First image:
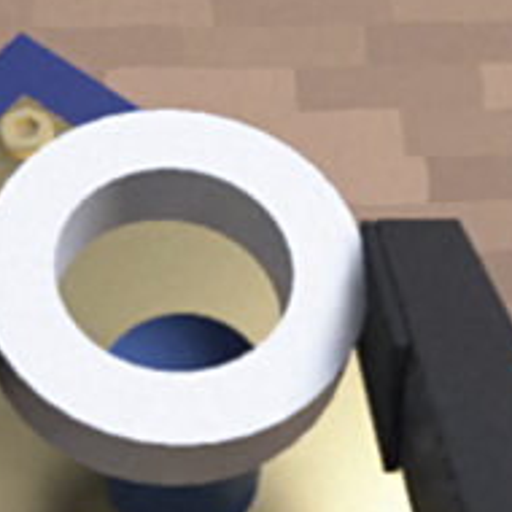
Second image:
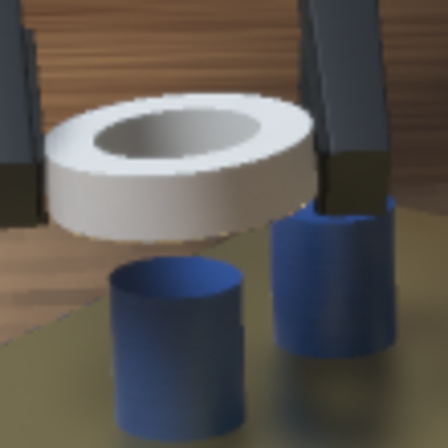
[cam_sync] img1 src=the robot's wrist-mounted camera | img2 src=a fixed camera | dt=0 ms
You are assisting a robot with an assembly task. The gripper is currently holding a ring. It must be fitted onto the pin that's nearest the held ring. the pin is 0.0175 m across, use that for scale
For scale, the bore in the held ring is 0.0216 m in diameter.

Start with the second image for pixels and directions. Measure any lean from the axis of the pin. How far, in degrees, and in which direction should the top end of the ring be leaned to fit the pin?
4.5° to the right
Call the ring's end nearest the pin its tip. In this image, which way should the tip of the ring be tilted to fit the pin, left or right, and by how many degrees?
Left, 4.5 degrees
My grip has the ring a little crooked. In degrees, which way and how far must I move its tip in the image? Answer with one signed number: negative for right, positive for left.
4.5°
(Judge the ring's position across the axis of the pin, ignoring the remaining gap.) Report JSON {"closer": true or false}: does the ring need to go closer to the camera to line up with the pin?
{"closer": false}
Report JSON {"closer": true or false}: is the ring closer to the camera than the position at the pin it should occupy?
{"closer": true}
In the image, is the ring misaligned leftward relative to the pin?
No
